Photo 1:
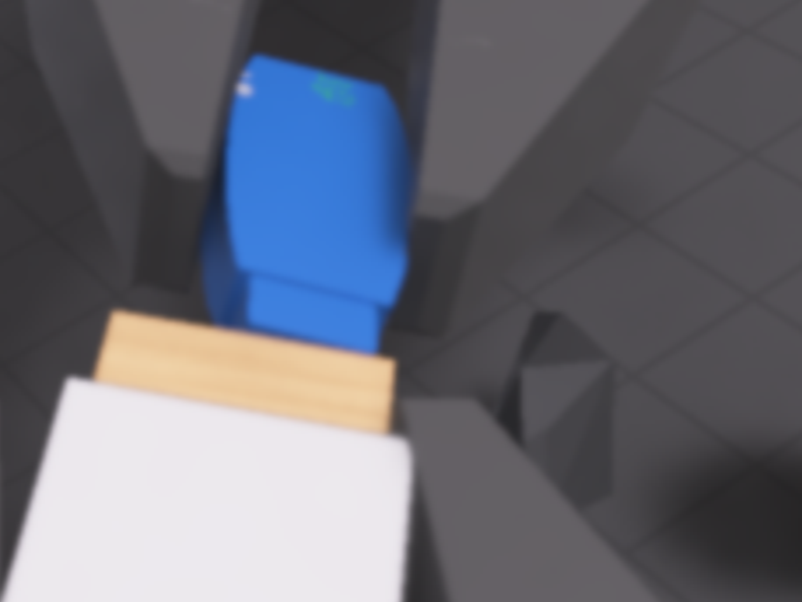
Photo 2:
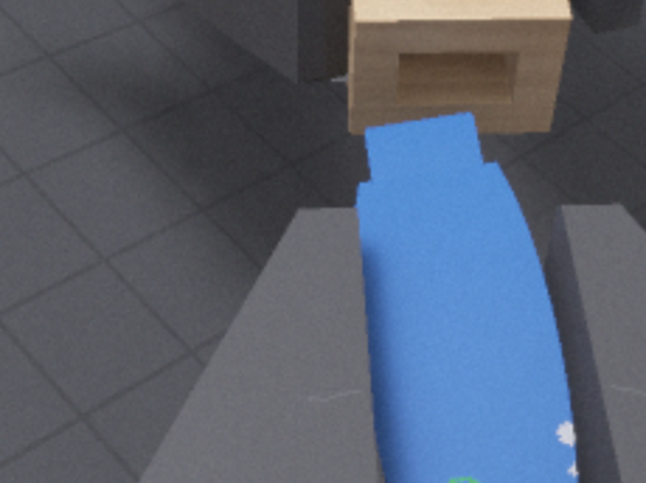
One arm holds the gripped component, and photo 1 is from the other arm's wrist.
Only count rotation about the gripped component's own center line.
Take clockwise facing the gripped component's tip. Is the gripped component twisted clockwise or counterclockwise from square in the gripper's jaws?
clockwise
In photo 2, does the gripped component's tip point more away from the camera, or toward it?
away
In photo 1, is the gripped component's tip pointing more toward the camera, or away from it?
toward
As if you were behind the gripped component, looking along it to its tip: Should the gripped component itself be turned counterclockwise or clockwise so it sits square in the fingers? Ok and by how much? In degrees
8° clockwise
